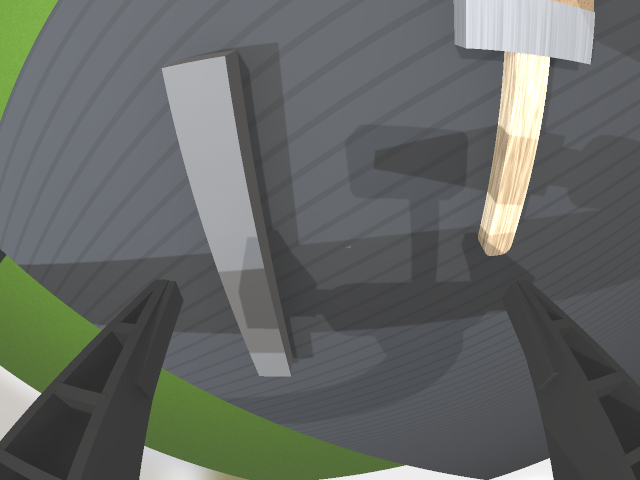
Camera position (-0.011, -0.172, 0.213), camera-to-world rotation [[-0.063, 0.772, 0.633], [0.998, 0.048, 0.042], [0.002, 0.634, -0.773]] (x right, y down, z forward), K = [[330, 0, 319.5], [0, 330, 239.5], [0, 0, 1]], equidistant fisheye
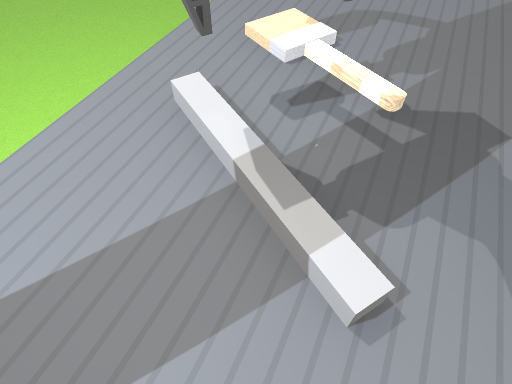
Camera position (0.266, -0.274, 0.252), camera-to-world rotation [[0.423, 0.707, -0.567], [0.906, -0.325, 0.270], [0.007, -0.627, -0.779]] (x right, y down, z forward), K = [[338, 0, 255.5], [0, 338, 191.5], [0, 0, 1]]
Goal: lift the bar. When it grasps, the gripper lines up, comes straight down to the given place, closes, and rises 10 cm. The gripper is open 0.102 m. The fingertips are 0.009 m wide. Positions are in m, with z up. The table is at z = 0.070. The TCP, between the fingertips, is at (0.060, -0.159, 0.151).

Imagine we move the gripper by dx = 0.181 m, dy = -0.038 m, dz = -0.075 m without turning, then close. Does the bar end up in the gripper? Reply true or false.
false

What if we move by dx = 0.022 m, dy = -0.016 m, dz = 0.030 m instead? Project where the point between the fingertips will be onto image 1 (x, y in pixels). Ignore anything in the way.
(291, 420)

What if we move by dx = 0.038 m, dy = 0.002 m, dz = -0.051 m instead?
(337, 267)

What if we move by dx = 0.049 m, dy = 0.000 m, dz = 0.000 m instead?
(334, 374)
